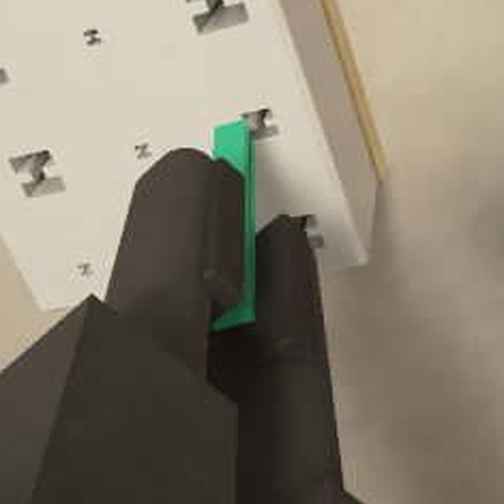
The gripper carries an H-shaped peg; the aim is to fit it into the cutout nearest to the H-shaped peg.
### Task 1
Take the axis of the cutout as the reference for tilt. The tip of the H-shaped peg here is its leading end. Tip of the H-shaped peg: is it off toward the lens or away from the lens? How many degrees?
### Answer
Away from the lens, 6°
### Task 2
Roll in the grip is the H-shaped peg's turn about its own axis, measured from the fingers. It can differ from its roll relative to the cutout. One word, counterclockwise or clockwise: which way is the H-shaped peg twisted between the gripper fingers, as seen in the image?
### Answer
clockwise
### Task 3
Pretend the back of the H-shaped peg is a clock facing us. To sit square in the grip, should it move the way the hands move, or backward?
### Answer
It should move backward, 26°.
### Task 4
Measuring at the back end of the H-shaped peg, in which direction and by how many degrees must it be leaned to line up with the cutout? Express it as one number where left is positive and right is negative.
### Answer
+9°
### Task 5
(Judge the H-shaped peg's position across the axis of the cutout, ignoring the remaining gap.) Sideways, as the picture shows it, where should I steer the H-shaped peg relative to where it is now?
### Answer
Further right
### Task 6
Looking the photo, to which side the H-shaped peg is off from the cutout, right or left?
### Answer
Left
